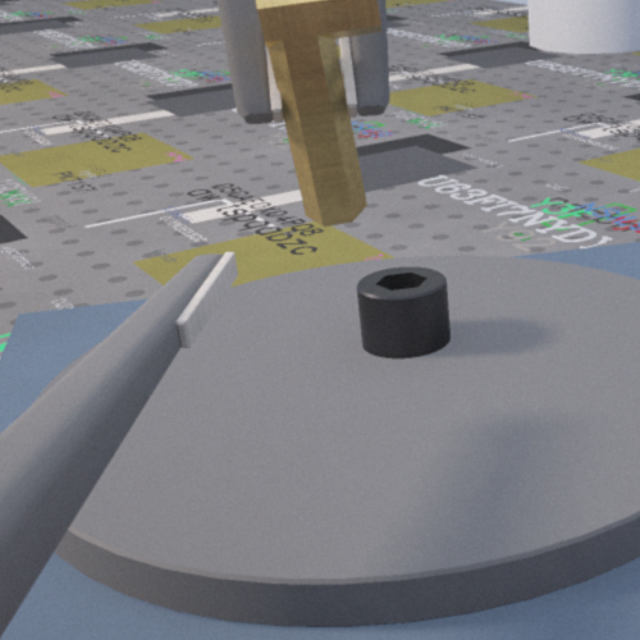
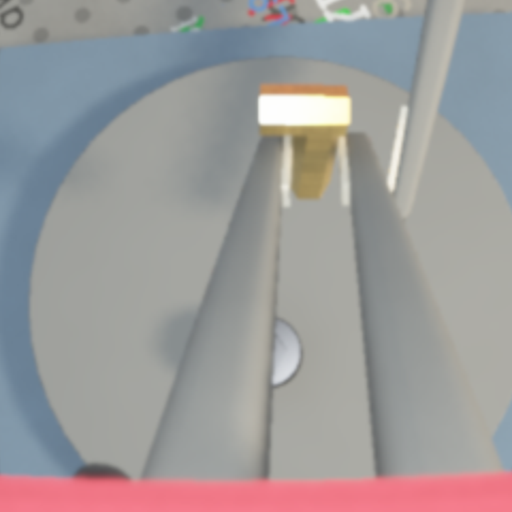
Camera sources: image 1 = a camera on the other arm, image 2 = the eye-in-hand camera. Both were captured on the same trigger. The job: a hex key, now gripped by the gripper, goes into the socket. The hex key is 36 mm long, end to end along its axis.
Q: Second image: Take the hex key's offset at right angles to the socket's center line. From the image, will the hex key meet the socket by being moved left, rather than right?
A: Yes

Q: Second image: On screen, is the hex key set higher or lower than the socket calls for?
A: higher

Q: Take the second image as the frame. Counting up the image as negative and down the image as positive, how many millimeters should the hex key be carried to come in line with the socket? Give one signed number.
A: +34 mm

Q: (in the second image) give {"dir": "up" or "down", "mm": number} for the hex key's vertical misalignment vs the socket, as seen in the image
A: {"dir": "up", "mm": 34}

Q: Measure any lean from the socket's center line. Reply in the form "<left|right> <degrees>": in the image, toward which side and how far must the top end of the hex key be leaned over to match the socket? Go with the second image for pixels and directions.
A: left 5

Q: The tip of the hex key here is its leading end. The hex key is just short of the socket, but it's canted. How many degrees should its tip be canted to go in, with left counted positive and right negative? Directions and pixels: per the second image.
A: -5°

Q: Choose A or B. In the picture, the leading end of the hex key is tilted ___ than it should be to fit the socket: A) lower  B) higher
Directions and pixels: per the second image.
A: A

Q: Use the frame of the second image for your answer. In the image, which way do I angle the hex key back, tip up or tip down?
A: Tip up
